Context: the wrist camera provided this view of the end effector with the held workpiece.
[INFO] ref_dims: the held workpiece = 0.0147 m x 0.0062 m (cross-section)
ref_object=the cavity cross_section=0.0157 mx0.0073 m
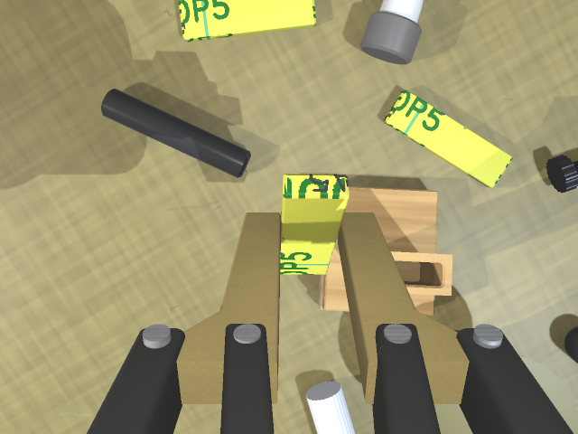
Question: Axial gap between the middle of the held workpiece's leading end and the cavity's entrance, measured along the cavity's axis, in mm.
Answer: Hard to tell when looking along the axis: probably 0 to 11 mm. A side view would settle it.
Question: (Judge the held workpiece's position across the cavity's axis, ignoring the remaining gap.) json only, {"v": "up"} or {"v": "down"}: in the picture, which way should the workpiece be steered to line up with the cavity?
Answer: {"v": "down"}
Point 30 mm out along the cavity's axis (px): (447, 277)
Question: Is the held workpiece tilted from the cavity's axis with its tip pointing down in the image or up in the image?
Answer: Down
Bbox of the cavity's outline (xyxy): [392, 260, 443, 286]
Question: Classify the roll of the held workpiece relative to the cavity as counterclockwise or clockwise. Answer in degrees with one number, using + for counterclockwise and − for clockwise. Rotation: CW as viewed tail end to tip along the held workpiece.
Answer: 3
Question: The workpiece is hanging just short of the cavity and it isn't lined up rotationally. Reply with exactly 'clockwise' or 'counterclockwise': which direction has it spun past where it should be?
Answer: counterclockwise
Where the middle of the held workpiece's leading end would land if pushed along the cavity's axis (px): (302, 265)
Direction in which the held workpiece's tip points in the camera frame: [-0.03, 0.43, 0.90]
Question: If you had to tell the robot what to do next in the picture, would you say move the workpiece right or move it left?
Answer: I'd say move it right.
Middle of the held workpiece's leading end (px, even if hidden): (302, 265)
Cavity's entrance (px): (418, 273)
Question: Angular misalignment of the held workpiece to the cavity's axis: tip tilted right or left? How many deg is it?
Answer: 1° left
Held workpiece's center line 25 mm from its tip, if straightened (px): (306, 267)
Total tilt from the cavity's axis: 22°
